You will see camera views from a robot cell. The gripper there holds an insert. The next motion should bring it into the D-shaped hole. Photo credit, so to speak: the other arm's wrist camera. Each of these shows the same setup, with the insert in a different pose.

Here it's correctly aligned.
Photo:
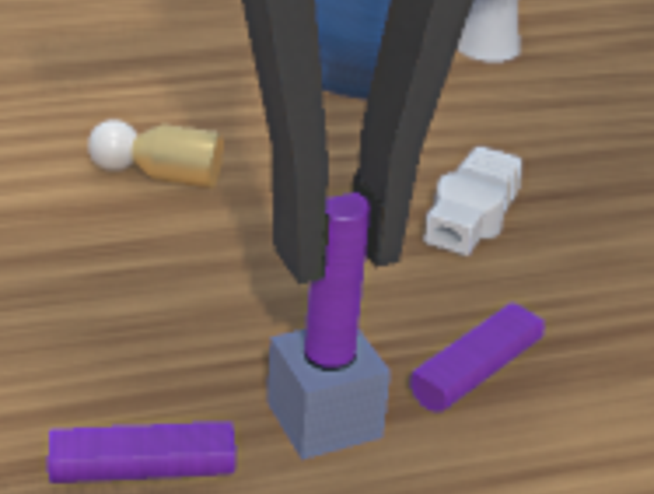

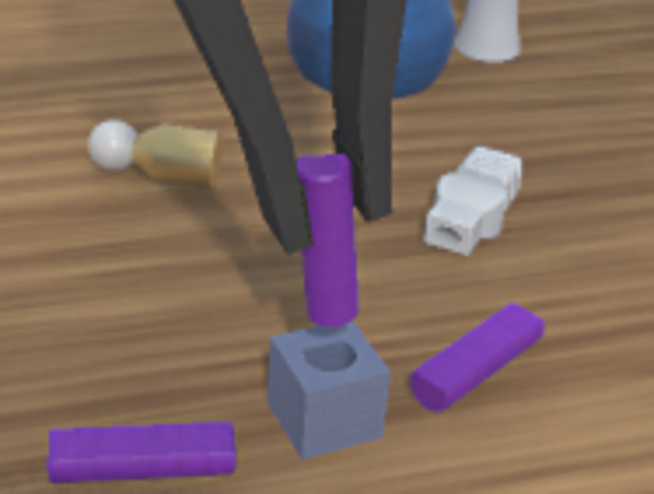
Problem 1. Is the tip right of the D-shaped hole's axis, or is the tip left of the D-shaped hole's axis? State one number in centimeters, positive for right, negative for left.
-0.01

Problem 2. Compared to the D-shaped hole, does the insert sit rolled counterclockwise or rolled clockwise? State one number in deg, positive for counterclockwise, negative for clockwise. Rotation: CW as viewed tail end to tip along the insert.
-22

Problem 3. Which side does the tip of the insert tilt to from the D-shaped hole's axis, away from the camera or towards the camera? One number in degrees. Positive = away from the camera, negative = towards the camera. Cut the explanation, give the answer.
3

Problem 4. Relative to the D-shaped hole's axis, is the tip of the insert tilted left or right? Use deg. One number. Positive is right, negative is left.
7
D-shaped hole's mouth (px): [329, 354]

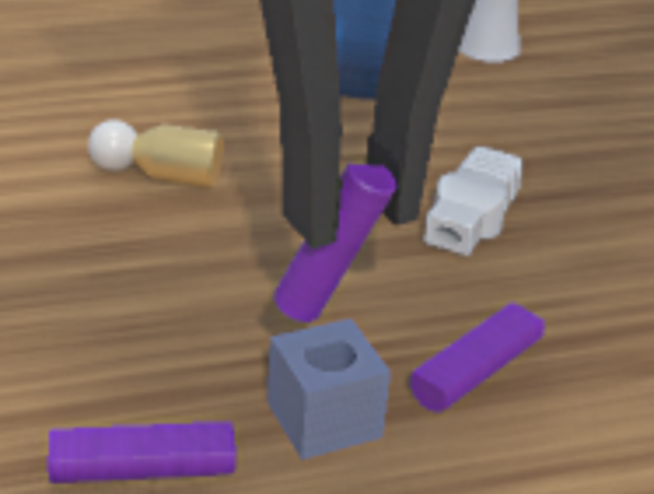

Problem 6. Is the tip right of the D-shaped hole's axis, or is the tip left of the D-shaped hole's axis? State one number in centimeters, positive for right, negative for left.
-0.78

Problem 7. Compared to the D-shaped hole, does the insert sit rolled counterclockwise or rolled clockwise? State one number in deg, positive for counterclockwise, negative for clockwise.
0

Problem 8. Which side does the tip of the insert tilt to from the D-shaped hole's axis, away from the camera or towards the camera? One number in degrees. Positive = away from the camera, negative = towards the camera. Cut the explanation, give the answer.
2

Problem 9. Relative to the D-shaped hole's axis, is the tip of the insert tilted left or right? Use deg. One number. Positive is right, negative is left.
-21
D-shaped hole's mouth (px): [329, 354]

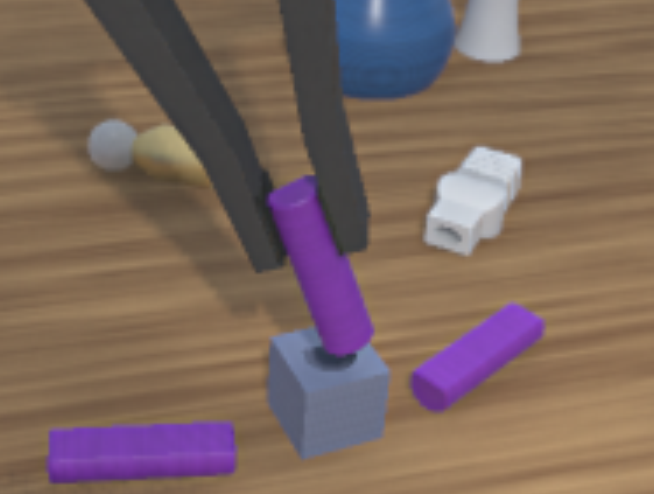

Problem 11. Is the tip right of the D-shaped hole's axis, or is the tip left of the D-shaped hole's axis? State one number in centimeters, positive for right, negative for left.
0.36

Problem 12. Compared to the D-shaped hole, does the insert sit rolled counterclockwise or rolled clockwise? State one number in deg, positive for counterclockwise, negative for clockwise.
1

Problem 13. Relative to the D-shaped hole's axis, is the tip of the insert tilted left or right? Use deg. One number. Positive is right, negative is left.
20
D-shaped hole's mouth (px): [329, 354]

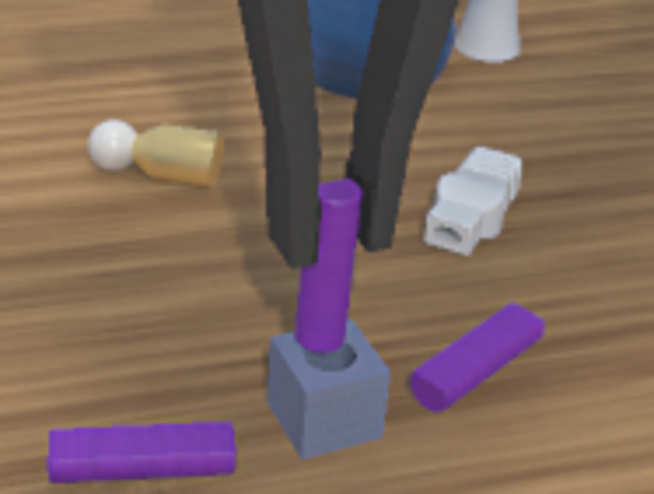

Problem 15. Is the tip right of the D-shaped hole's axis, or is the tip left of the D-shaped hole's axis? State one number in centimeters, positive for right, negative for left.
-0.24

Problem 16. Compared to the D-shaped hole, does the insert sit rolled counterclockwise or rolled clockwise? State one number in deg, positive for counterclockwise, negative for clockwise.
4

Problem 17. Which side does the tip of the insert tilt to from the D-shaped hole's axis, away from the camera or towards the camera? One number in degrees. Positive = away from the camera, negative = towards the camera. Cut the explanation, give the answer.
-2

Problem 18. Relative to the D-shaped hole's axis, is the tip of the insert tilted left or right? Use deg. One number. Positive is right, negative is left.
-1
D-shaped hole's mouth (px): [329, 354]

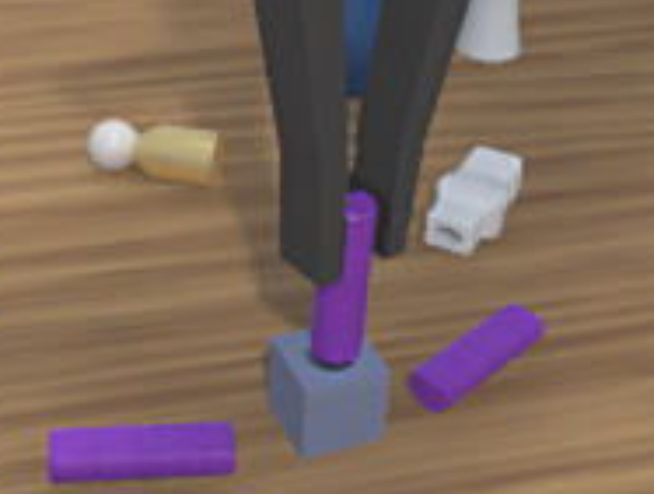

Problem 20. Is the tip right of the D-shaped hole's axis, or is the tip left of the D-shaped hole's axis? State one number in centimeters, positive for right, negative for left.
0.12

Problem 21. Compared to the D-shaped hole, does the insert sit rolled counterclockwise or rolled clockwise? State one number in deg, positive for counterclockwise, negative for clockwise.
4

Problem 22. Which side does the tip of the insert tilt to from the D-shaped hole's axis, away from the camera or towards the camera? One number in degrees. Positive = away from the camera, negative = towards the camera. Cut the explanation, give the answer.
0

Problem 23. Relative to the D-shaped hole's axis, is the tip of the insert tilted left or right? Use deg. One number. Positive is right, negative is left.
0
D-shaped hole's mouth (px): [329, 354]

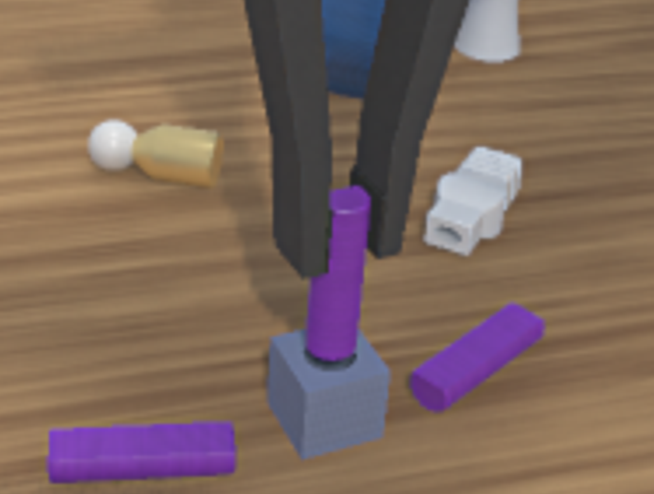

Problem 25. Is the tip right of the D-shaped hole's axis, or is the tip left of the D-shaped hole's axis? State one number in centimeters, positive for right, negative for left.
0.01

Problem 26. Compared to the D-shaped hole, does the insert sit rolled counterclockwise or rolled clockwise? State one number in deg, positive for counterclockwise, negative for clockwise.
0

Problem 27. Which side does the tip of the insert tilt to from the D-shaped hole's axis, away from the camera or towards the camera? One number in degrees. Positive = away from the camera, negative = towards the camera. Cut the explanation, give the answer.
0

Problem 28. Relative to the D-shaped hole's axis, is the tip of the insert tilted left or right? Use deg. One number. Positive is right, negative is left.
0
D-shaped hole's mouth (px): [329, 354]

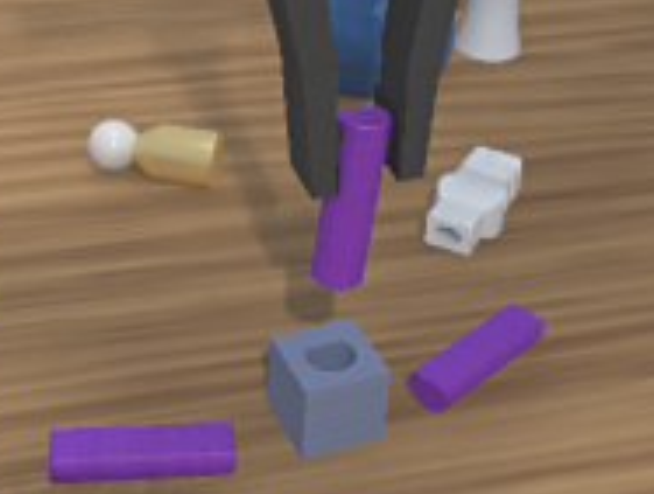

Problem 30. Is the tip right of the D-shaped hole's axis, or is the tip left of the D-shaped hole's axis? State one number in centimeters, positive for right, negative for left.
0.00

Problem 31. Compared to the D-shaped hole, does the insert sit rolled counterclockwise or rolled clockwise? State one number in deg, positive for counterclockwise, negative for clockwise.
-3

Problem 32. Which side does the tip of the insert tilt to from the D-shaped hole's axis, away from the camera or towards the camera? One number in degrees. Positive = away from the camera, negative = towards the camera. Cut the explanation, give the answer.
-2

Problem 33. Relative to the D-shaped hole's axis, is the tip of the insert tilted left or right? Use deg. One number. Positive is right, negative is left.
-4
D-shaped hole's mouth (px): [329, 354]
